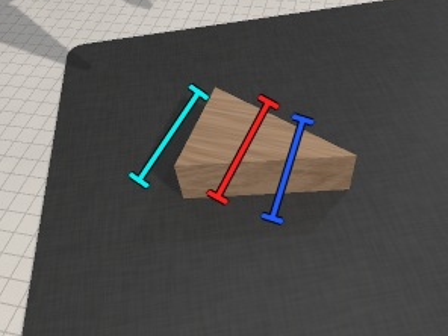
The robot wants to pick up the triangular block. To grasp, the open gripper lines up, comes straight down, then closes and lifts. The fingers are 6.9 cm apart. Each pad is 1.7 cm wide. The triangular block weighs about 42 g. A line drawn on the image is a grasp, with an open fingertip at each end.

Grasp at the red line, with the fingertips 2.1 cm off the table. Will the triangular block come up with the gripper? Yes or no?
Yes
